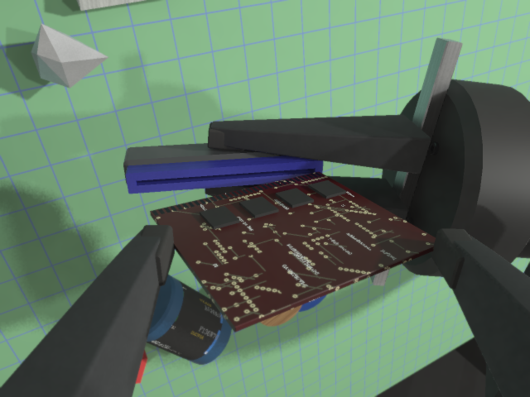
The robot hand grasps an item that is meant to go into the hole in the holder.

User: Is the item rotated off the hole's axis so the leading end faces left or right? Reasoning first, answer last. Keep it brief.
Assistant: Leading end at (243, 190)
50 mm back along its center line: (333, 263)
If it were straight, that would be at (275, 279)
The difference has a component of 61.1 px right
At about 3.86 px/mm, that's 61.1 / 3.86 = 15.8 mm
Its rear end leans asin(15.8 / 50) = 18° that way, so its leading end points left
=> Left

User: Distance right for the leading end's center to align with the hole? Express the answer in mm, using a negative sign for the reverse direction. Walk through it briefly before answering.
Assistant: Leading end at (243, 190), hole at (229, 176)
Gap along the axis ≈ 11.0 mm
Pushed straight in, it lands at (238, 178)
Its miss has a component of 8.2 px right
Scale that way ≈ 2.66 px/mm
Offset = 8.2 / 2.66 = 3.1 mm
=> -3.1

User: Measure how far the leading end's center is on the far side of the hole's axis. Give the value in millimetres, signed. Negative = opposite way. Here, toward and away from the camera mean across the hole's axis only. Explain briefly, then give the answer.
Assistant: Leading end at (243, 190), hole at (229, 176)
Gap along the axis ≈ 11.0 mm
Pushed straight in, it lands at (238, 178)
Its miss has a component of 4.2 px to the far side
Scale that way ≈ 2.4 px/mm
Offset = 4.2 / 2.4 = 1.8 mm
=> 1.8

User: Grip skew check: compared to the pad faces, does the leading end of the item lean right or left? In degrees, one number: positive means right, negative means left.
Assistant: -31

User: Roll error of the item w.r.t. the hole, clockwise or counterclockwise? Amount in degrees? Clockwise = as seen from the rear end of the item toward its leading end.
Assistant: 0 degrees
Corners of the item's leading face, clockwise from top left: (153, 209), (316, 171), (315, 175), (154, 214)
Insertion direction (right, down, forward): [-0.21, -0.47, 0.86]
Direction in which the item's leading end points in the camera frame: [-0.52, -0.41, 0.75]
